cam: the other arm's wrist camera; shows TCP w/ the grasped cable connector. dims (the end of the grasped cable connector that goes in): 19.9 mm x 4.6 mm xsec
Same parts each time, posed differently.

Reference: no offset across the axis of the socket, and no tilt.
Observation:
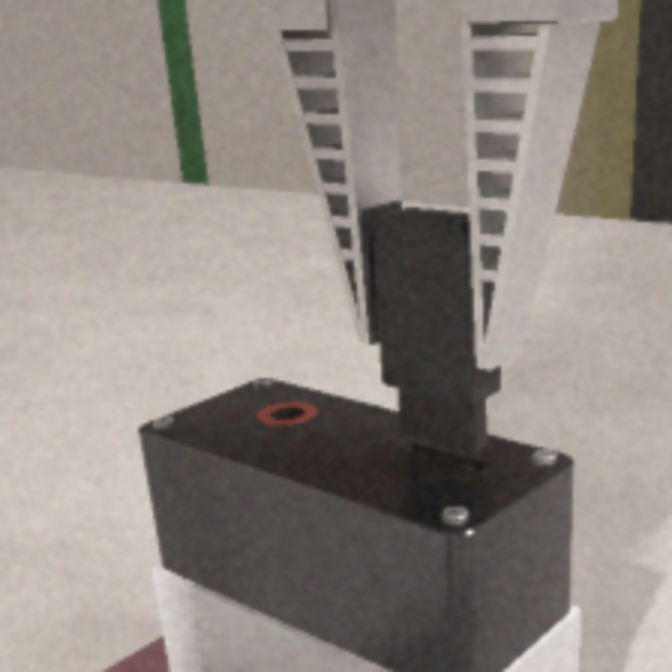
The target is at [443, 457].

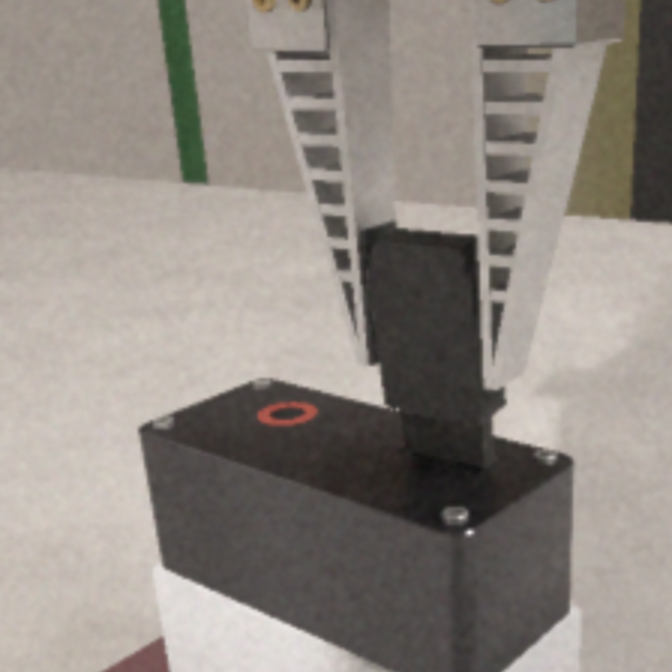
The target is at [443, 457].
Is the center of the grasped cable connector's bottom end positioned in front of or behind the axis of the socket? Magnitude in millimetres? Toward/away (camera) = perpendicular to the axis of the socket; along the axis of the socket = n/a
in front, 1.2 mm
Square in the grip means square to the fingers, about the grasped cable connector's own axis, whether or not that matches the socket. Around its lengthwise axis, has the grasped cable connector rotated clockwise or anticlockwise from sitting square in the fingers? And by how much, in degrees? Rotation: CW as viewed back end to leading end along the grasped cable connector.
0°
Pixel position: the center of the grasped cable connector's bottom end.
[449, 454]

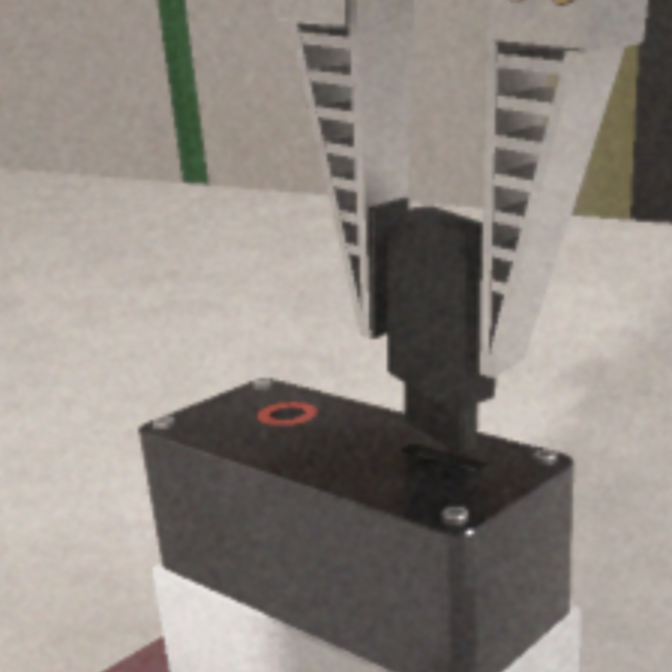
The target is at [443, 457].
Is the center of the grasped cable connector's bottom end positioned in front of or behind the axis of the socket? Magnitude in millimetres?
behind, 4.0 mm
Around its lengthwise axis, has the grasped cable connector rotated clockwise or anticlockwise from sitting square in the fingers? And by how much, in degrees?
clockwise, 14°
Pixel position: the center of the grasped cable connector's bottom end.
[438, 434]

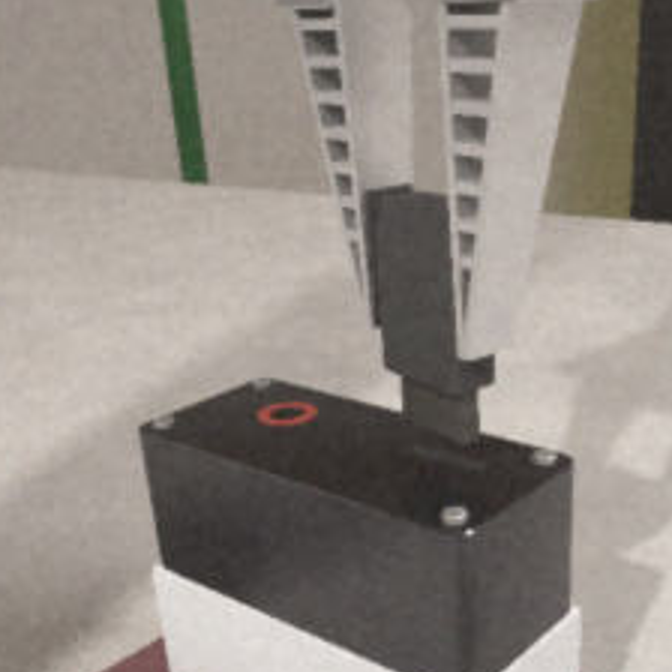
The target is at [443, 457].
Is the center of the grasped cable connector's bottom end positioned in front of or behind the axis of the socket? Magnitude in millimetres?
in front, 2.4 mm
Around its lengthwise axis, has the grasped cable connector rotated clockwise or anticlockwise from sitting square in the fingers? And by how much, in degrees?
0°
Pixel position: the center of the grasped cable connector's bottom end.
[439, 428]

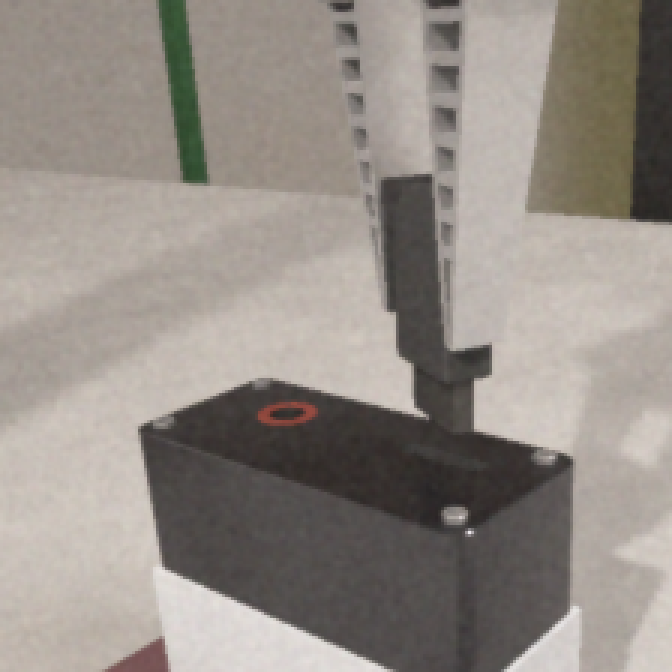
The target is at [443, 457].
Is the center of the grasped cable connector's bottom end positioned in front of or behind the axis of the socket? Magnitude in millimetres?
behind, 0.1 mm
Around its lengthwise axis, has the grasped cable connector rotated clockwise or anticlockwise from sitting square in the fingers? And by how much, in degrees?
0°
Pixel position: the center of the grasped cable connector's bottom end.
[442, 418]

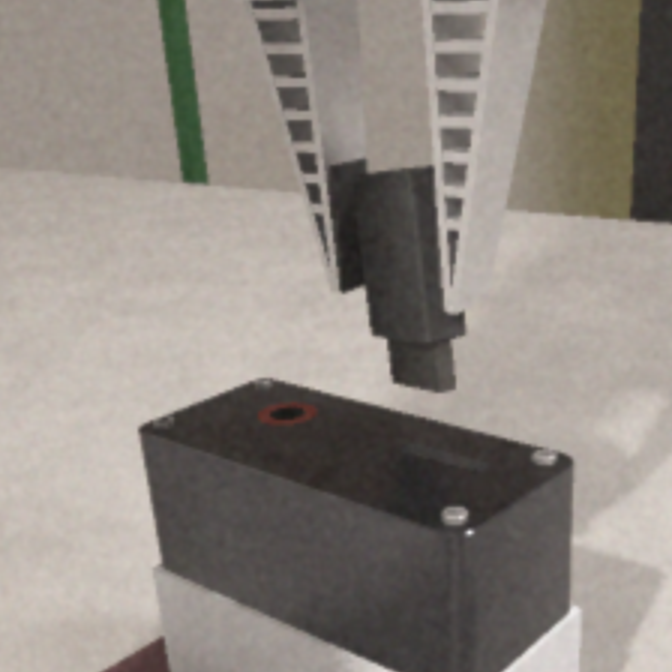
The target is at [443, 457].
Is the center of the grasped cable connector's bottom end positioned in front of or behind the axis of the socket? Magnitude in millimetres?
behind, 15.9 mm
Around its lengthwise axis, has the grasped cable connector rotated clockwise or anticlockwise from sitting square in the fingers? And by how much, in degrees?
clockwise, 18°
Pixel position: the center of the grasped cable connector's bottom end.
[423, 386]

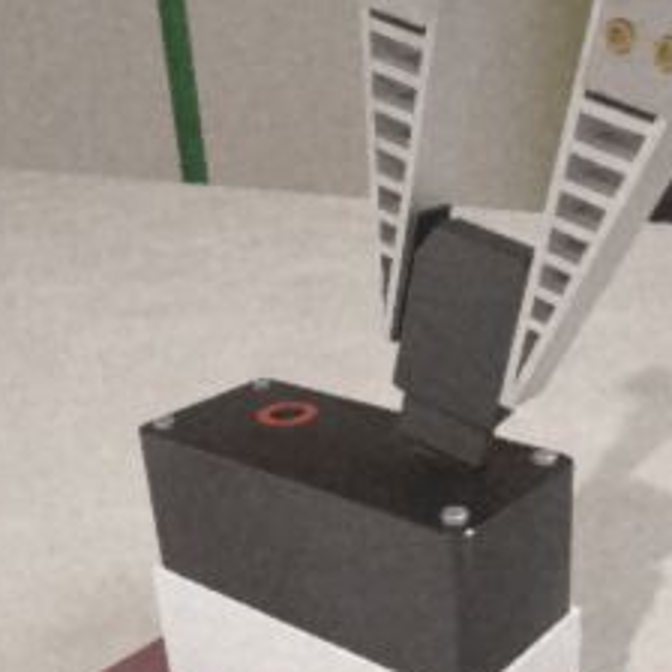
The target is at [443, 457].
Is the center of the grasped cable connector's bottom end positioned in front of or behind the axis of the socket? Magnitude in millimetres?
in front, 0.1 mm
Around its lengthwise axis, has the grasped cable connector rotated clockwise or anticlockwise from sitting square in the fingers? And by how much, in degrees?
anticlockwise, 8°
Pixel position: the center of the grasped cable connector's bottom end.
[441, 444]

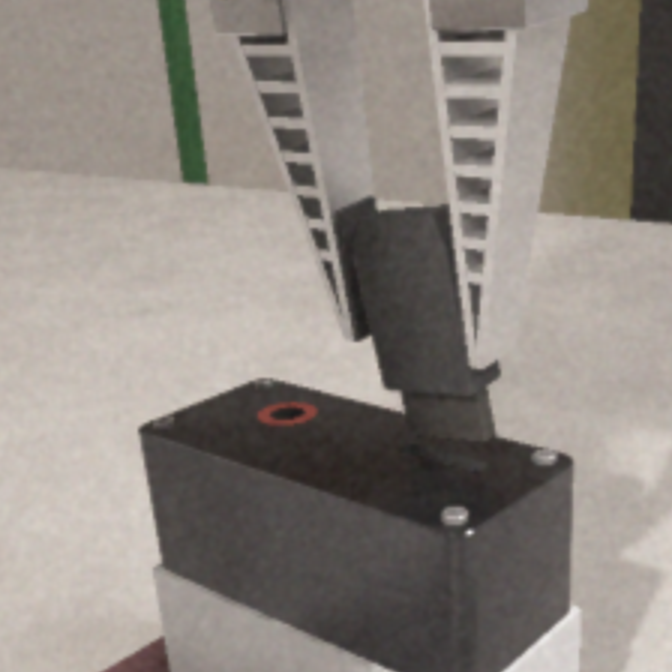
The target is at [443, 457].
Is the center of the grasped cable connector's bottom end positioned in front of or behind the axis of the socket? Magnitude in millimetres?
in front, 0.7 mm
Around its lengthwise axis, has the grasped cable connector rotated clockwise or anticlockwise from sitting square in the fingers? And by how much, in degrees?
0°
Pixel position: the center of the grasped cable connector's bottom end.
[452, 434]
